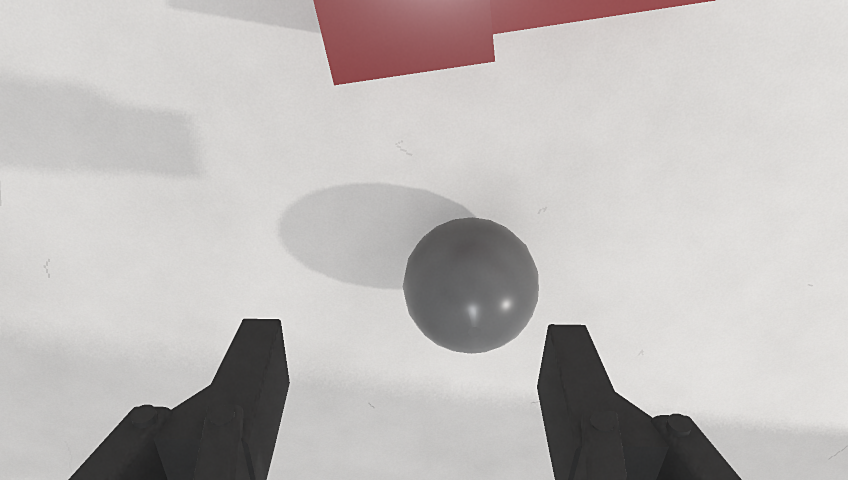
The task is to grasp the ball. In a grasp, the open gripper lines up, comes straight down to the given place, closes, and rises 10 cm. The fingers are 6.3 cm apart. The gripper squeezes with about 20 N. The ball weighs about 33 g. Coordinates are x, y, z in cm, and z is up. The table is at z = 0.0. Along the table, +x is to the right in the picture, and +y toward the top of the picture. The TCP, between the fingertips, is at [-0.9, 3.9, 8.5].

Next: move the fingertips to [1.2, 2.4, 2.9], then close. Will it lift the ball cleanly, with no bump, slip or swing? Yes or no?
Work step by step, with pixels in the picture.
Open fingertips: [386, 265] and [576, 268]
Their height above the table: 2.9 cm
Way in: clear.
The fingers overlap it by 1.8 cm from their tips.
Width at the pads: 4.4 cm
Once gripped, the pads press on it about 15° from head-on.
Weight: about 33 g
Center of mass: [470, 285], 1.2 cm horizontally from the middle of where it's gripped
The pads can hold that.
Answer: Yes
